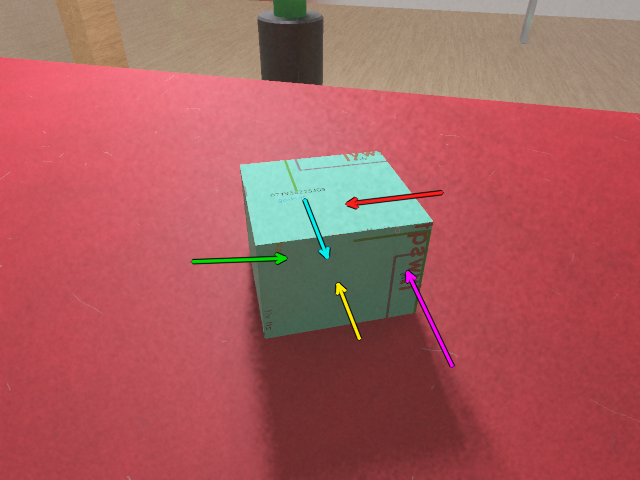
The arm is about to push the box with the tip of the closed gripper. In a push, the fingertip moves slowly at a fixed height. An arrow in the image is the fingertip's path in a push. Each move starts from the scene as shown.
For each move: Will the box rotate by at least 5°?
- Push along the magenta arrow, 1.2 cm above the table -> Yes.
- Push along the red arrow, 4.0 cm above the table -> No.
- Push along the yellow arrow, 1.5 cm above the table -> No.
